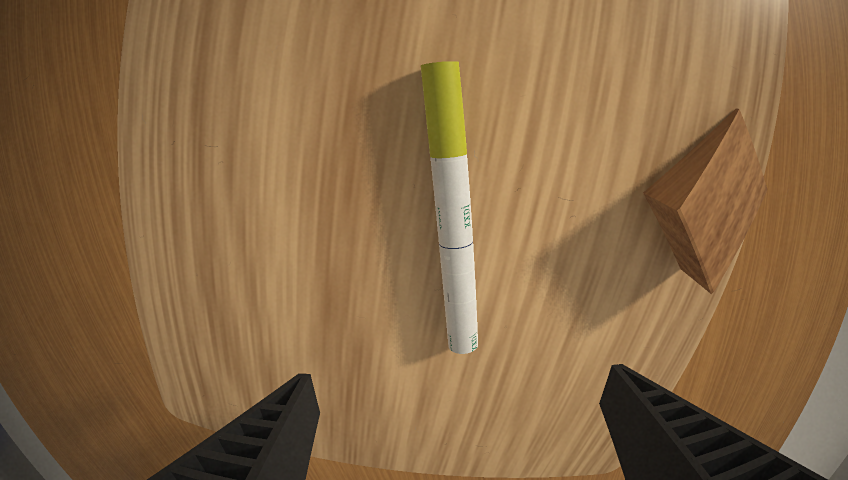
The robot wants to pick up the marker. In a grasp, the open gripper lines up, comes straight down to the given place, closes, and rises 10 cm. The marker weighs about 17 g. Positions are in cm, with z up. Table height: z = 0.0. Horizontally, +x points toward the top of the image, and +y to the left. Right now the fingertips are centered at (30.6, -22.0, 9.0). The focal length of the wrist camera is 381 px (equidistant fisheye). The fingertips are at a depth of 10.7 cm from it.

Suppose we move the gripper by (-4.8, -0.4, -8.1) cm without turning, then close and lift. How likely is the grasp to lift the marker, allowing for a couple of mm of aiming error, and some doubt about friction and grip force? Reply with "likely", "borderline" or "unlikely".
borderline

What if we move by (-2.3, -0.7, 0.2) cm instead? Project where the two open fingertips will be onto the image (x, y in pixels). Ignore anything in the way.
(344, 447) and (605, 433)

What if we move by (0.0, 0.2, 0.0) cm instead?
(310, 393) and (601, 385)

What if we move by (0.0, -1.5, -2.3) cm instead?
(372, 352) and (617, 341)

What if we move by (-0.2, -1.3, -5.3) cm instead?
(377, 313) and (586, 307)

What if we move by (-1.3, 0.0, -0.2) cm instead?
(323, 418) and (593, 409)
